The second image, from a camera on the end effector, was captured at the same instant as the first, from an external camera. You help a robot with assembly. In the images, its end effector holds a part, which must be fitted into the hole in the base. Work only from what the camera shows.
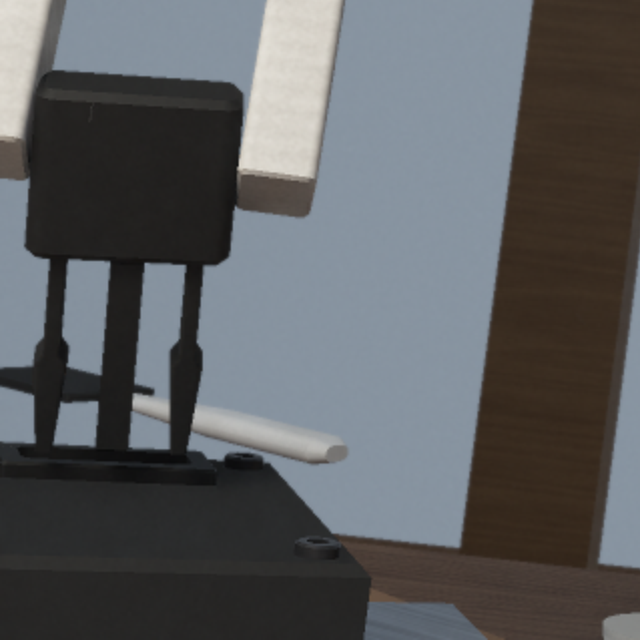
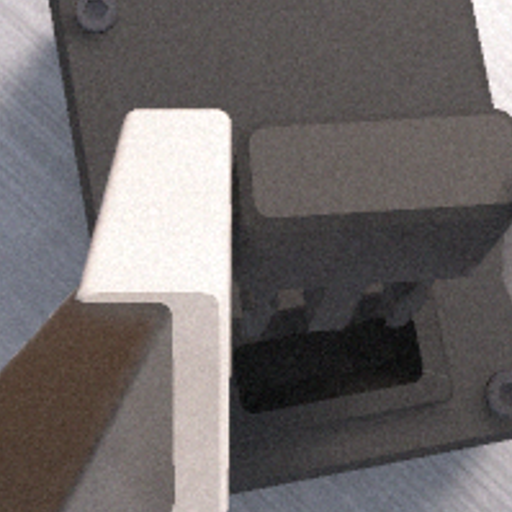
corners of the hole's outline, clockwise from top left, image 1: [16, 445], [185, 453], [193, 465], [21, 457]
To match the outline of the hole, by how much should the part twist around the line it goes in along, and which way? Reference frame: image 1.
Anticlockwise, 7°.
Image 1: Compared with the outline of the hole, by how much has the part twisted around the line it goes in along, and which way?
Clockwise, 7°.
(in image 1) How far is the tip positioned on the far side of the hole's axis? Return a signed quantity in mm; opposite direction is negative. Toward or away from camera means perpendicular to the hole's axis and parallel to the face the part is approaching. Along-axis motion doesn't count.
-7.1
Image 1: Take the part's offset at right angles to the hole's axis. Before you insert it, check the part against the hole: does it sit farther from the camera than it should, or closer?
Closer
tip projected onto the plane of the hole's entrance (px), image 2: [319, 300]
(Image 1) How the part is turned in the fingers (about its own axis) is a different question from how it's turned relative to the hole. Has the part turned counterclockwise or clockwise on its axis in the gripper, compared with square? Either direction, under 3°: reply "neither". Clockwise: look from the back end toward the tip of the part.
counterclockwise
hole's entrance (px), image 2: [328, 363]
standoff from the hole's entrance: 3.2 mm
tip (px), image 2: [321, 301]
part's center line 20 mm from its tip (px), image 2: [343, 255]
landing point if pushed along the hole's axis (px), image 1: [108, 466]
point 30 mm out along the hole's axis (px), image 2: [355, 389]
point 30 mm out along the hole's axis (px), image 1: [136, 228]
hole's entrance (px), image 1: [105, 455]
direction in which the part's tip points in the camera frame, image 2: [-0.06, 0.38, 0.92]
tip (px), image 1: [112, 441]
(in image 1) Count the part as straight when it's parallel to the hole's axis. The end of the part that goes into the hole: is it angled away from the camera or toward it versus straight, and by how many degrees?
Away from the camera, 15°
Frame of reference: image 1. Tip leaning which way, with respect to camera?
Away from the camera.
